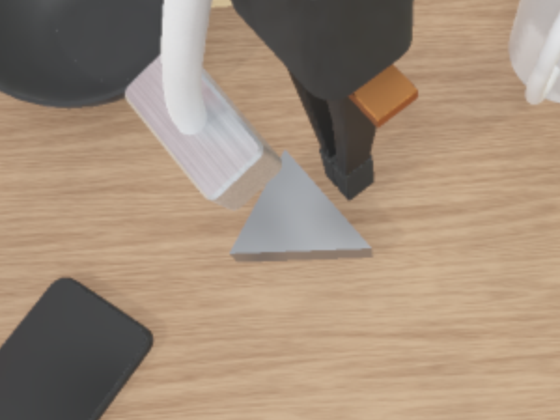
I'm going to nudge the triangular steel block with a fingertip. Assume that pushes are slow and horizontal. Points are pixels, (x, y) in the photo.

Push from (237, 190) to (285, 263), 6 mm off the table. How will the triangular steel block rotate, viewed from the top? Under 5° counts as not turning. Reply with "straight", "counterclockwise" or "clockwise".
counterclockwise

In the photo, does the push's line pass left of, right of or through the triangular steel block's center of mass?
Left of it
